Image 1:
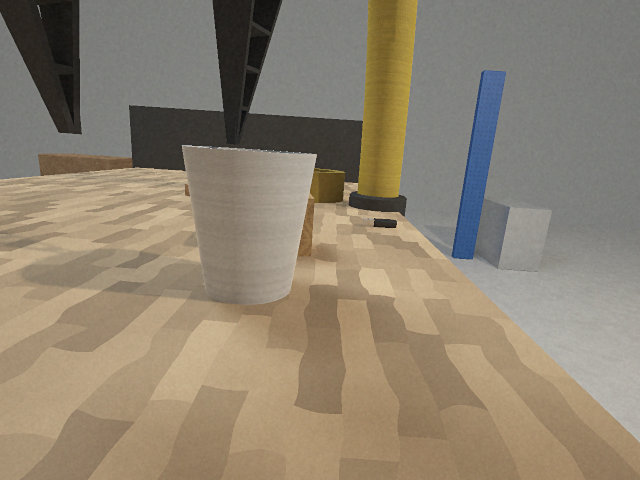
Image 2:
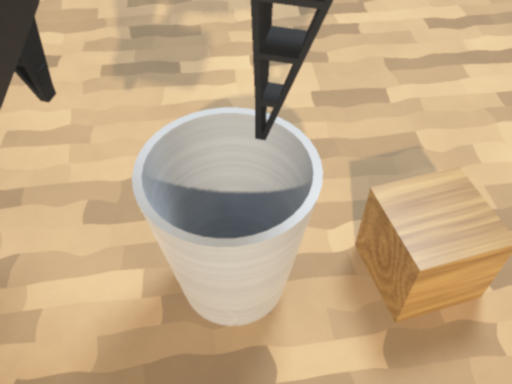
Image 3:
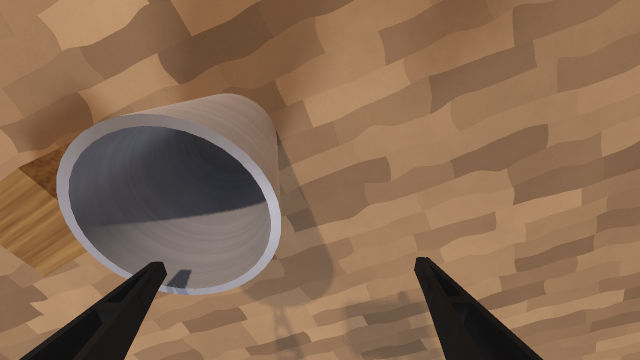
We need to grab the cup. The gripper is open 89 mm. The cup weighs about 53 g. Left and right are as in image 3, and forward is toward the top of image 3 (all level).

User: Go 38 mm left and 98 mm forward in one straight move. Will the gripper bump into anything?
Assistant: No
